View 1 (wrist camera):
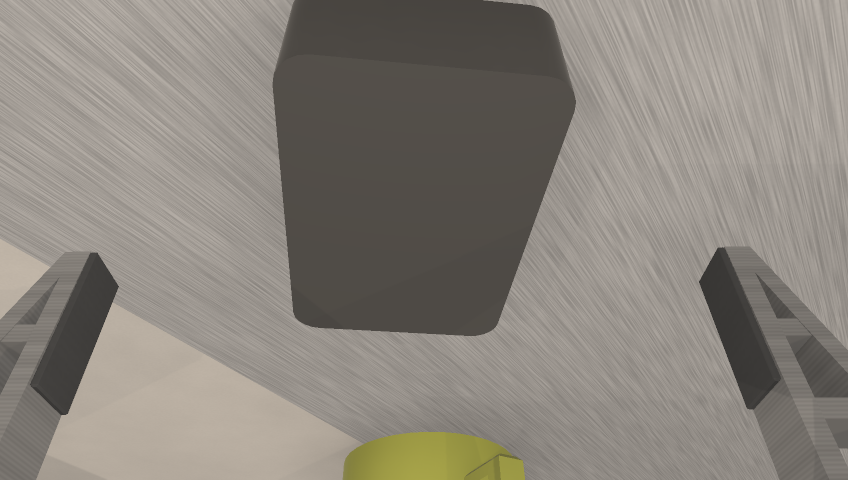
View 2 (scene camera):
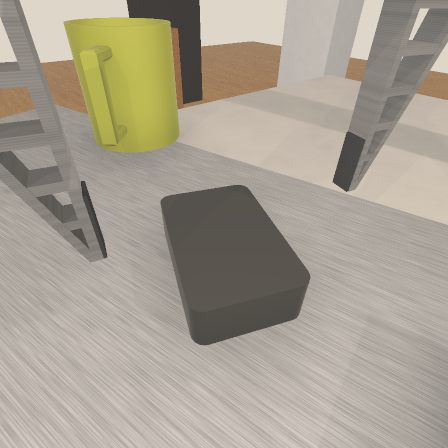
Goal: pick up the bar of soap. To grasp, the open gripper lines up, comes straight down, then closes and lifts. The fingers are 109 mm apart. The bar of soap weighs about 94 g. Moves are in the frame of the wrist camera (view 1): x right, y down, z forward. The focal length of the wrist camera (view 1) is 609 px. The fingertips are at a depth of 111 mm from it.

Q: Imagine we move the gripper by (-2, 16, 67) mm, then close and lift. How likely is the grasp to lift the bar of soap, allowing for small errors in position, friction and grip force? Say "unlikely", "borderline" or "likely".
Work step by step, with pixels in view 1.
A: Open fingertips: (221, 312) and (594, 309)
Their height above the table: 16 mm
Way in: clear.
The fingers overlap it by 9 mm from their tips.
They meet a corner or a slope.
That's too steep for friction to hold.
Answer: unlikely

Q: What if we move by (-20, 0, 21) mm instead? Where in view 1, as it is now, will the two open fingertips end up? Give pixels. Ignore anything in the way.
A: (66, 264) and (570, 260)

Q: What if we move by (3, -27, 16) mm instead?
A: (160, 138) and (684, 134)

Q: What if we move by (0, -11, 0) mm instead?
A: (109, 211) and (707, 206)

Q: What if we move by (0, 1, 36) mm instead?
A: (185, 265) and (638, 261)

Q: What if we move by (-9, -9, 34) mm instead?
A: (147, 223) and (604, 220)
